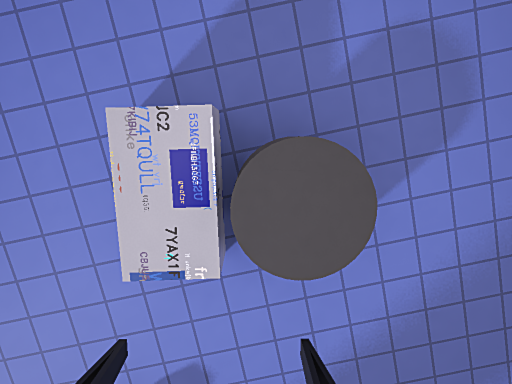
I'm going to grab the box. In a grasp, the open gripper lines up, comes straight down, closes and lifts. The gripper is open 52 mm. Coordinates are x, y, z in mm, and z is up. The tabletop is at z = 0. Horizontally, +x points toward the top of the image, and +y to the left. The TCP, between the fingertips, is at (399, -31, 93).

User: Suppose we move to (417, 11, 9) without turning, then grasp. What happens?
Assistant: A finger hits the box on the way in.
